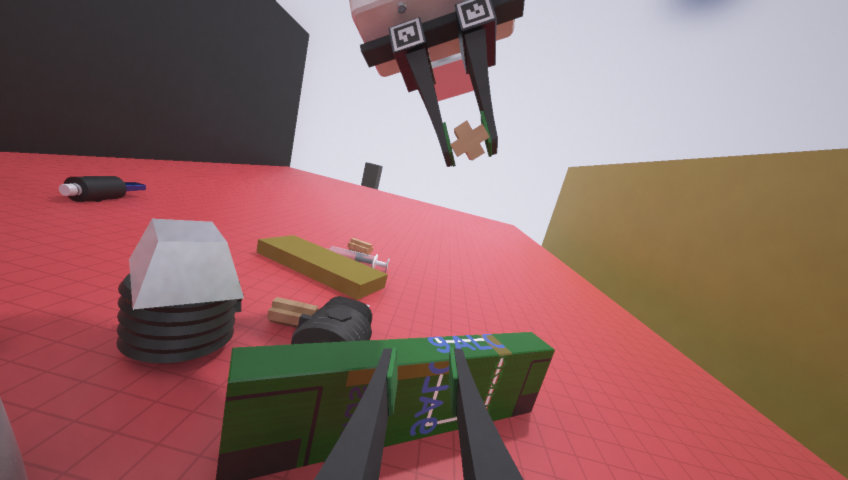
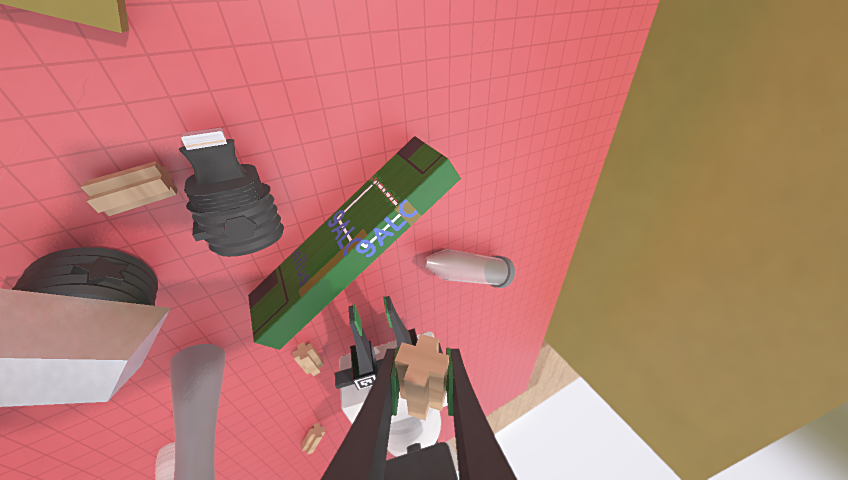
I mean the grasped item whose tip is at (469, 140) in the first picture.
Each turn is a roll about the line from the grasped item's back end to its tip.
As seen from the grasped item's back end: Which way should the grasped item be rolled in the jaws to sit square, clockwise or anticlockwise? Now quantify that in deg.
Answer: anticlockwise, 17°
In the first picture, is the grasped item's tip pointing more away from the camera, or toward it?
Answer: toward
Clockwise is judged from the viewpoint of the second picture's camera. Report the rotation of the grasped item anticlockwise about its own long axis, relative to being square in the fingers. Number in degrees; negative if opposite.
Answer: -17
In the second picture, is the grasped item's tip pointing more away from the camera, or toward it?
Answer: away
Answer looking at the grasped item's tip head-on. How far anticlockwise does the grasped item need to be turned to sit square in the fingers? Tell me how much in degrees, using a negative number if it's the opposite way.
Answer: -17
